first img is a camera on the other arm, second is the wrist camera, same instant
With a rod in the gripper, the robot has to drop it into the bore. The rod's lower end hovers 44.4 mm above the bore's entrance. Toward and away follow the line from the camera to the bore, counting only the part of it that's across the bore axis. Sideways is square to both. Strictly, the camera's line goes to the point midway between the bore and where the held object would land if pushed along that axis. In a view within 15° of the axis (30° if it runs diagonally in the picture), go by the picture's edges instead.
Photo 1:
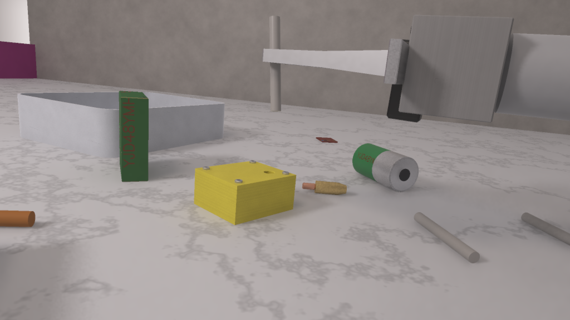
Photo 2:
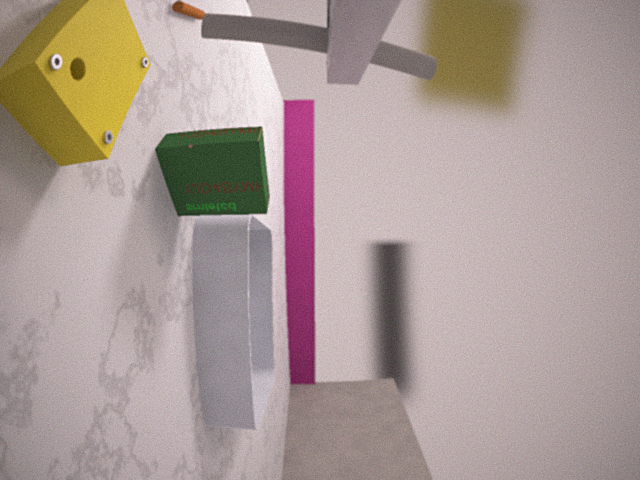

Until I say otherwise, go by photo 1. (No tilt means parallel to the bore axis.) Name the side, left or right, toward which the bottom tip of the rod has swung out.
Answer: right
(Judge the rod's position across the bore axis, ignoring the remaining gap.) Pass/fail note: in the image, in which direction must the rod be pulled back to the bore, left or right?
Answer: Left
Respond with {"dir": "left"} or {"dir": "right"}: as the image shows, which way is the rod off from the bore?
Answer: {"dir": "right"}
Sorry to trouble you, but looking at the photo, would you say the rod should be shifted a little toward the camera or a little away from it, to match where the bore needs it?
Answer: away
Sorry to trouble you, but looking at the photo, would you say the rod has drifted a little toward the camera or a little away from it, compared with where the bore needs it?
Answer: toward
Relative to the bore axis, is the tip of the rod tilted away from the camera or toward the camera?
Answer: toward
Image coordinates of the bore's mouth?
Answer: (269, 172)
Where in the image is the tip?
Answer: (275, 111)
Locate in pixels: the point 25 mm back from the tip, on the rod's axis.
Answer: (275, 74)
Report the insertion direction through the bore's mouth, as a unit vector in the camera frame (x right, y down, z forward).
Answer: [-0.09, 0.97, 0.23]
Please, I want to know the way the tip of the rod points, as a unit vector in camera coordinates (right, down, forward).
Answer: [0.01, 1.00, 0.06]
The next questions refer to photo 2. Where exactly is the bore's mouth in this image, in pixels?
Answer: (78, 69)
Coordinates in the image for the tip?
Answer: (204, 25)
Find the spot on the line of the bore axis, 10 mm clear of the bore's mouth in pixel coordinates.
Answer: (101, 61)
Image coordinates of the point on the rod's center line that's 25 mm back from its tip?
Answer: (298, 35)
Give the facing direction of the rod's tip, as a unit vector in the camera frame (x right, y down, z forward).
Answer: [-0.98, -0.12, -0.18]
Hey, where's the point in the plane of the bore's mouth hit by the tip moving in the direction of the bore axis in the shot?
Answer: (76, 57)
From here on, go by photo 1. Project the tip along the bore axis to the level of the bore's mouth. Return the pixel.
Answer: (270, 173)
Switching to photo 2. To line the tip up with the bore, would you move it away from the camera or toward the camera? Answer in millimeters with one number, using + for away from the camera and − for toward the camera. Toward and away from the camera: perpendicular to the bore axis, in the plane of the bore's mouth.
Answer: 0.1
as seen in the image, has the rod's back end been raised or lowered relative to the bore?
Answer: it's been lowered.
